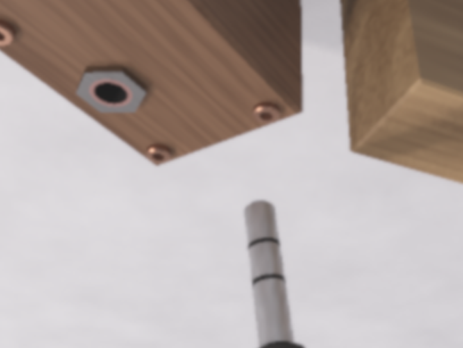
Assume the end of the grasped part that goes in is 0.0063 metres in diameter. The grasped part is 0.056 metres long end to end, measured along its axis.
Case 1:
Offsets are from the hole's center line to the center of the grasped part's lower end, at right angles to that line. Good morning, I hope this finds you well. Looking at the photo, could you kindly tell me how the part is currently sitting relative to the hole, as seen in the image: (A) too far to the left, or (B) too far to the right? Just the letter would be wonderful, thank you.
B
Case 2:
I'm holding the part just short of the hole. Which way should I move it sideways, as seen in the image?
Left.
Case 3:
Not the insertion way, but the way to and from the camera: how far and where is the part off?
12.4 mm too far from the camera
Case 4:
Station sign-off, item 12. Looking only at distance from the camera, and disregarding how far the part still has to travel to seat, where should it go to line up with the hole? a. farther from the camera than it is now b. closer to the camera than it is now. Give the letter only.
b
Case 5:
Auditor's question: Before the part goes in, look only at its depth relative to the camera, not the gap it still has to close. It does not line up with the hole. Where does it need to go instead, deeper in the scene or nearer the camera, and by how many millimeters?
Nearer the camera, 12.4 mm
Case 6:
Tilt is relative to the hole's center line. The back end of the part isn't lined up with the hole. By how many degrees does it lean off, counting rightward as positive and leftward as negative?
+8°
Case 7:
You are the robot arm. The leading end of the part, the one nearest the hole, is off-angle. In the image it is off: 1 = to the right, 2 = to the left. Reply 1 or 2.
2
